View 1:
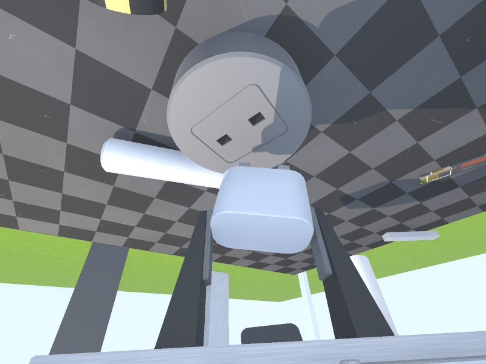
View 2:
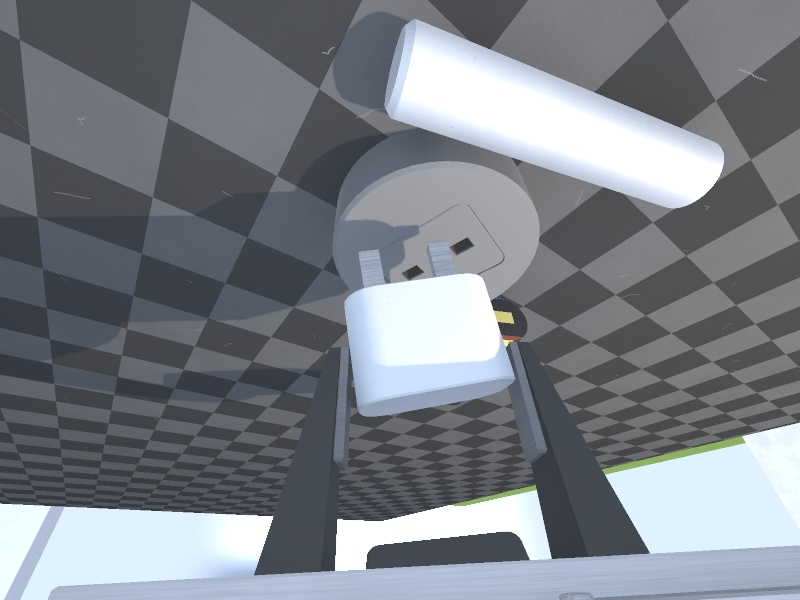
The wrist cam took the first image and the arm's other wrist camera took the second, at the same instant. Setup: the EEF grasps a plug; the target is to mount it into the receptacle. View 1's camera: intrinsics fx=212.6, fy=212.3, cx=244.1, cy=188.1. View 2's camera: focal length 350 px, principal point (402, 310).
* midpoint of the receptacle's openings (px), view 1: (239, 130)
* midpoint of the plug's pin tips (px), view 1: (263, 166)
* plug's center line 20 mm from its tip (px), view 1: (262, 189)
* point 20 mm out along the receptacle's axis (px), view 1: (241, 156)
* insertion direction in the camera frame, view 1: [-0.05, -0.80, 0.59]
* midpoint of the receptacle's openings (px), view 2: (436, 260)
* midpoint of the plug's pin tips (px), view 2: (402, 248)
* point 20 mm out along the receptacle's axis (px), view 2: (441, 301)
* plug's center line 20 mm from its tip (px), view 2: (415, 304)
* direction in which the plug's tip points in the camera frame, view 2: [-0.18, -0.89, 0.41]
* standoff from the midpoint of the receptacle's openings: 11.4 mm
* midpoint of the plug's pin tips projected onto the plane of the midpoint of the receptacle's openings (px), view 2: (401, 225)
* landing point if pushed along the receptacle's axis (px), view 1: (261, 152)
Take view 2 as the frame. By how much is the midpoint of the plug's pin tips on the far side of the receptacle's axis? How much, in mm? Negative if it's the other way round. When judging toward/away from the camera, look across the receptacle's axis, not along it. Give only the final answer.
-18.2
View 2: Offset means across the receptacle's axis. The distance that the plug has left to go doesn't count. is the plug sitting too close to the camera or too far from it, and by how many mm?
too close to the camera, 18.2 mm
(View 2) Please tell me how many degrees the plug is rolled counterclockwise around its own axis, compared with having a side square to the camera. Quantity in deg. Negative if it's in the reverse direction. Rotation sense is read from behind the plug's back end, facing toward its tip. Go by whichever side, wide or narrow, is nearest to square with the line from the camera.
-10
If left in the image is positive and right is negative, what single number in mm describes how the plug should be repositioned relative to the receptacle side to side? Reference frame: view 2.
-11.1 mm
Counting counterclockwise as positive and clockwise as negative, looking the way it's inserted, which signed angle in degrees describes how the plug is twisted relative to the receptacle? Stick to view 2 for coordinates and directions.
-38°
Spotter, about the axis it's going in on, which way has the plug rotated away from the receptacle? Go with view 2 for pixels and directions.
Clockwise
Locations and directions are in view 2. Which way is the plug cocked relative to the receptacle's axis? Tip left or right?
left
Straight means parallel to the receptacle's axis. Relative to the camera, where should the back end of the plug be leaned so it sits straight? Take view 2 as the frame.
Toward the camera
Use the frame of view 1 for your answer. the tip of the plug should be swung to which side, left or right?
left
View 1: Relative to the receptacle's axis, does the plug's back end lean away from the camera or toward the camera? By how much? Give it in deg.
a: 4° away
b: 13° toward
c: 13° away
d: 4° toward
b
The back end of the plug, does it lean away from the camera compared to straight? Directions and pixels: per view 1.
No
